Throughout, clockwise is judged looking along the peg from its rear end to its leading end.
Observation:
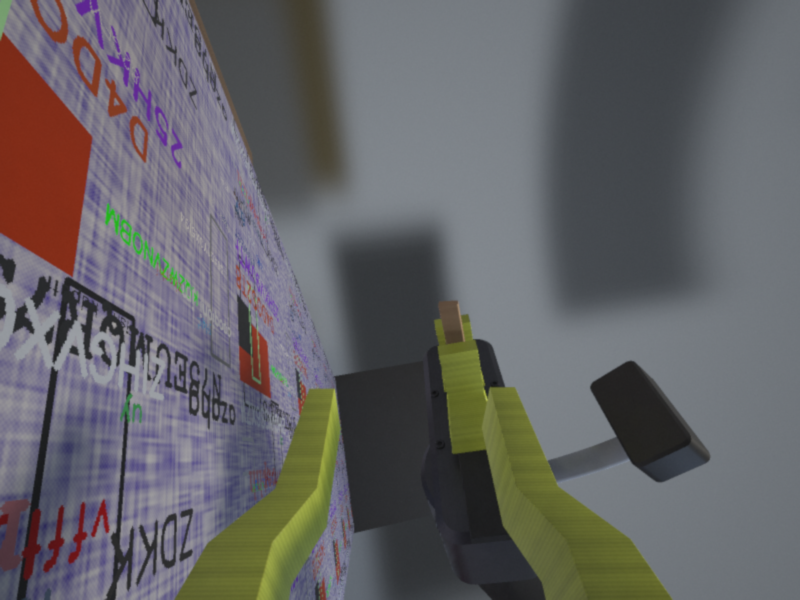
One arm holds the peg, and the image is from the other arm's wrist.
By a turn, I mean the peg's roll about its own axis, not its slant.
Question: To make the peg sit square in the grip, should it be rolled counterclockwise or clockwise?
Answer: Clockwise
